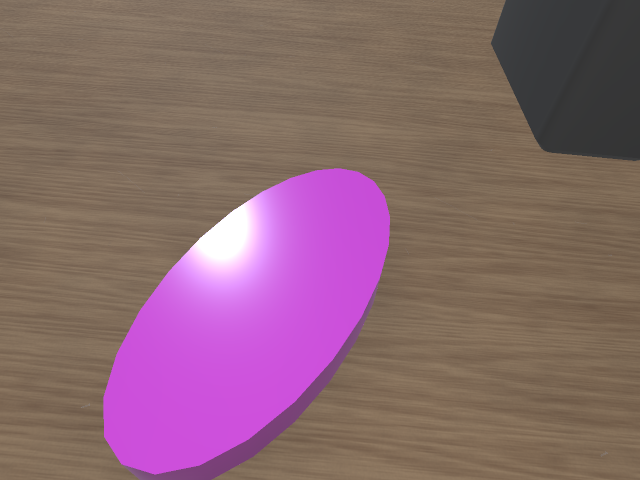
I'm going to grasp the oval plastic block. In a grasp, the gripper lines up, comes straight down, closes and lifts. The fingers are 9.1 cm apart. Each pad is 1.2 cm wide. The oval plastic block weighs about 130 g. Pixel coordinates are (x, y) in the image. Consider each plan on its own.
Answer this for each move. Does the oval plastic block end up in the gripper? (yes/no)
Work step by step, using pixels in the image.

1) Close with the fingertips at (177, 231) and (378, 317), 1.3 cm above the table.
Way in: clear.
The fingers overlap it by 0.4 cm from their tips.
Width at the pads: 7.1 cm
Once gripped, the pads press on it head-on.
Weight: about 130 g
Center of mass: (276, 288), 0.3 cm horizontally from the middle of where it's gripped
The pads can hold that.
Answer: yes

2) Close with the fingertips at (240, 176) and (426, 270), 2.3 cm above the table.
Way in: clear.
Between the pads: nothing. They close 0.6 cm short of it.
Answer: no

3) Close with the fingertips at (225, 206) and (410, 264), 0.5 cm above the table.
Way in: clear.
The fingers overlap it by 1.2 cm from their tips.
Width at the pads: 6.5 cm
Once gripped, the pads press on it about 10° from head-on.
Weight: about 130 g
Center of mass: (276, 288), 3.6 cm horizontally from the middle of where it's gripped
The pads can hold that.
Answer: yes

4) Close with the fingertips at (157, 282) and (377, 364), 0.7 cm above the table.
Way in: clear.
The fingers overlap it by 1.0 cm from their tips.
Width at the pads: 7.1 cm
Once gripped, the pads press on it about 5° from head-on.
Weight: about 130 g
Center of mass: (276, 288), 1.5 cm horizontally from the middle of where it's gripped
The pads can hold that.
Answer: yes

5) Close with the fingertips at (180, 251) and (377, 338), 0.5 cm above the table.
Way in: clear.
The fingers overlap it by 1.2 cm from their tips.
Width at the pads: 7.1 cm
Once gripped, the pads press on it head-on.
Weight: about 130 g
Center of mass: (276, 288), 0.0 cm horizontally from the middle of where it's gripped
The pads can hold that.
Answer: yes

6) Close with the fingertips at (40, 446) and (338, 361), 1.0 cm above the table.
Way in: a finger hits the oval plastic block at (335, 334).
Answer: no

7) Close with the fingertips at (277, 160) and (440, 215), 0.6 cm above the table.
Way in: clear.
The fingers overlap it by 1.1 cm from their tips.
They meet a corner or a slope.
That's too steep for friction to hold.
Answer: no

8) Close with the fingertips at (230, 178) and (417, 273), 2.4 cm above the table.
Way in: clear.
Between the pads: nothing. They close 0.6 cm short of it.
Answer: no
